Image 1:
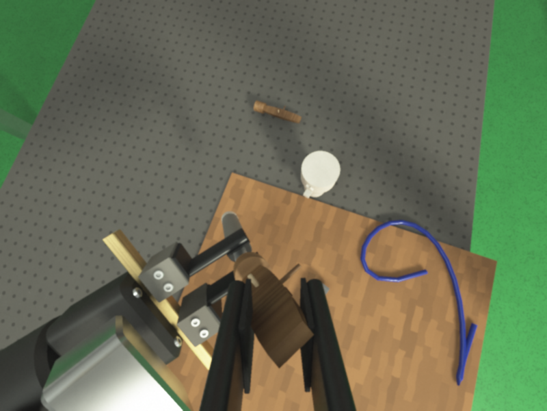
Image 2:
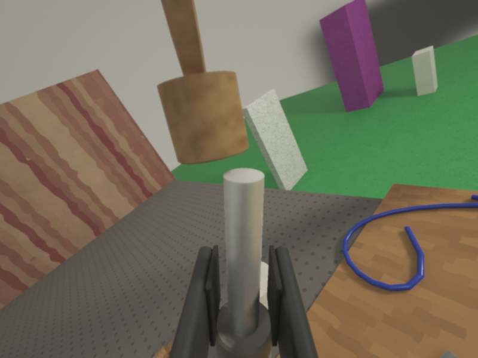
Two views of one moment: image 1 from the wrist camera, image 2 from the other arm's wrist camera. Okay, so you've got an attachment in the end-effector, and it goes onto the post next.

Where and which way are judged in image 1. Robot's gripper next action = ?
Swing the attachment's back end 11° farther from the camera, pivoting on its leading end. Shift the attachment 2 mm left and 7 mm farther from the camera. Then push it straight on.
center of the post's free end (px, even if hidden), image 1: [248, 280]
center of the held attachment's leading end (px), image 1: [249, 268]
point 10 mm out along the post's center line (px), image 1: [251, 290]
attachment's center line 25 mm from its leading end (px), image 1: [257, 283]
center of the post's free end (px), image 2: [243, 175]
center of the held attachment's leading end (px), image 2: [214, 154]
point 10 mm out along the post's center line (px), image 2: [243, 121]
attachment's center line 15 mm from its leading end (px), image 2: [195, 73]
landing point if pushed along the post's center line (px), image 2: [214, 168]
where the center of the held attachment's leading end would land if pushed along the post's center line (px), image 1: [248, 265]
